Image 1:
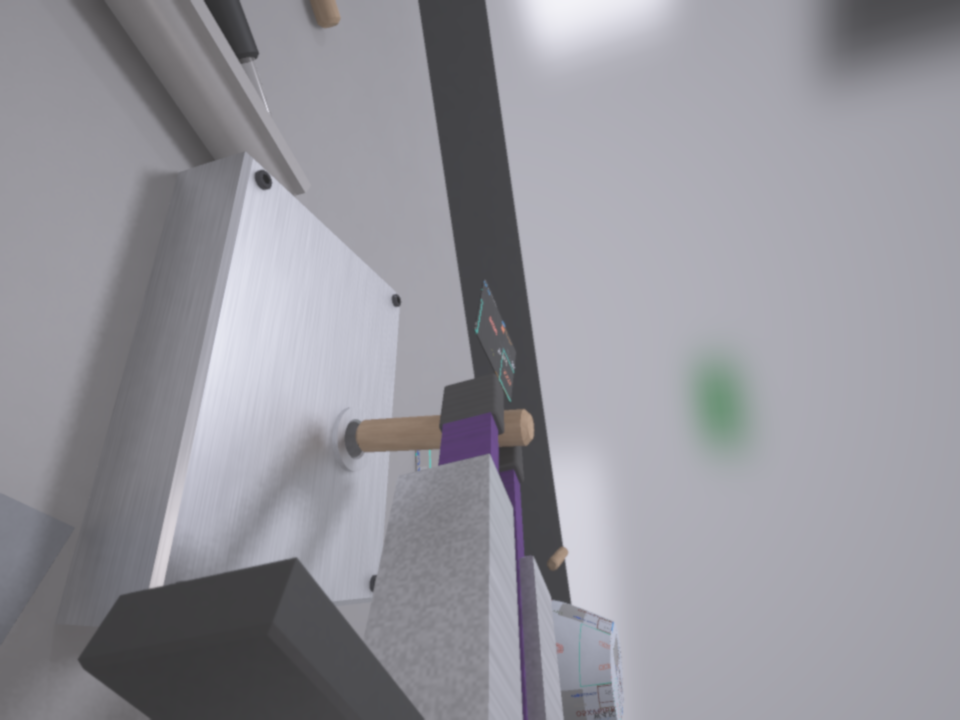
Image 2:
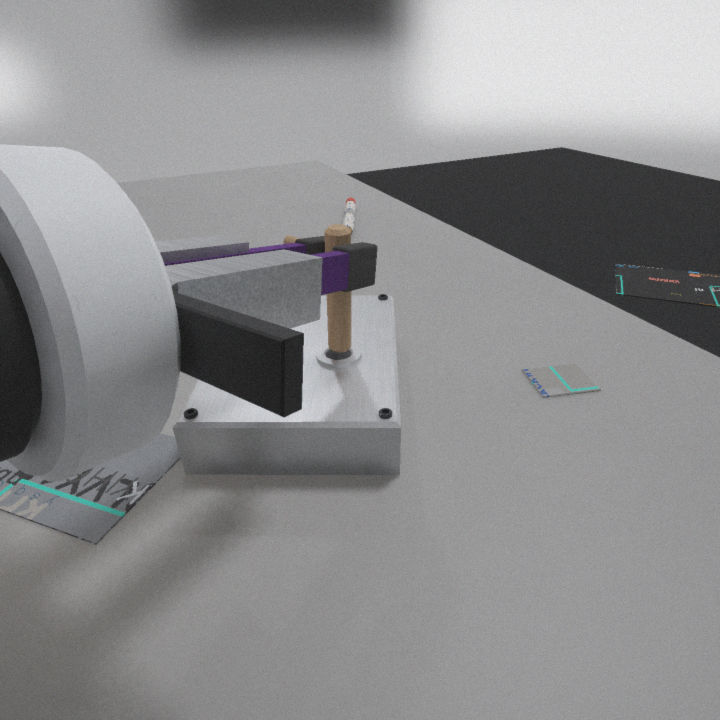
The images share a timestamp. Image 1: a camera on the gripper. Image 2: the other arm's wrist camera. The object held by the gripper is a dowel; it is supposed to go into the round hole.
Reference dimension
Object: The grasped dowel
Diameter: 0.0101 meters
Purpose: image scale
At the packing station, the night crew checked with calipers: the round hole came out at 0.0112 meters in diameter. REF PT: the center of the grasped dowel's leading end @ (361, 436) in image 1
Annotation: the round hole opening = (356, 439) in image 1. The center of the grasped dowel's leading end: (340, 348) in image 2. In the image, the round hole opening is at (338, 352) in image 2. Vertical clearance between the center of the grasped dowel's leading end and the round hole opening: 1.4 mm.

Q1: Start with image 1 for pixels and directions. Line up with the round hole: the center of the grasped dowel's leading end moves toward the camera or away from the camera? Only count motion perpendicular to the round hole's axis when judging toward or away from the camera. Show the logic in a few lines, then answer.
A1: Image 1: tip at (361, 436), round hole at (356, 439)
Image 2: tip at (340, 348), round hole at (338, 352)
Let g be the gap along the axis, d the offset away from image 1's camera, and s the offset downward in image 1
s ≈ -0.7 mm
In image 1 it looks 1.6 mm out along the axis: 0.84 g + 0.55 d = 1.6
In image 2 it looks 0.7 mm across the axis (right is positive): 0.99 d + 0.17 s = 0.7
Solving: g = 1.4 mm, d = 0.8 mm
=> toward
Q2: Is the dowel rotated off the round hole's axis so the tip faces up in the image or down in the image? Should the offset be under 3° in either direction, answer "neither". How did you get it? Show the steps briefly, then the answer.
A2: Tip at (361, 436)
50 mm back along its center line: (517, 427)
If it were straight, that would be at (516, 423)
The difference has a component of 4.7 px down in the image
At about 3.6 px/mm, that's 4.7 / 3.6 = 1.3 mm
Its tail end leans asin(1.3 / 50) = 1° that way, so its tip points up in the image
=> neither
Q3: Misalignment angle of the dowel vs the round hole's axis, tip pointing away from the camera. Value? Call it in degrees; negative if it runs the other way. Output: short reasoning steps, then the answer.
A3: If it were straight, the dowel would be seen about 58° from end-on
It's seen about 59° from end-on
Its tail end leans 59 - 58 = 1° away from the camera, so its tip points toward the camera
=> -1
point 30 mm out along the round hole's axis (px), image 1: (445, 431)
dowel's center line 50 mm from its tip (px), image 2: (337, 236)
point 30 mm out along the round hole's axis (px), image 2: (335, 288)
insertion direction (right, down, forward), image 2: [0.02, 0.85, 0.53]
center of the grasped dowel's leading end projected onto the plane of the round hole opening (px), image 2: (340, 351)
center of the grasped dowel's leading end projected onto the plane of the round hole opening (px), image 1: (357, 436)
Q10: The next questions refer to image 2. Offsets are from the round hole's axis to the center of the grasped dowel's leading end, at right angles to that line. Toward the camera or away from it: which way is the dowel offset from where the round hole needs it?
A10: Away
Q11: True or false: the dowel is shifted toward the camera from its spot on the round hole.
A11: False
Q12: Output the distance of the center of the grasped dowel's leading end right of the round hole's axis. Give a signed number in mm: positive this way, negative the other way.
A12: 0.7
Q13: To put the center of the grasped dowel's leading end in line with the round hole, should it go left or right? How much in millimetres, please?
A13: left, 0.7 mm
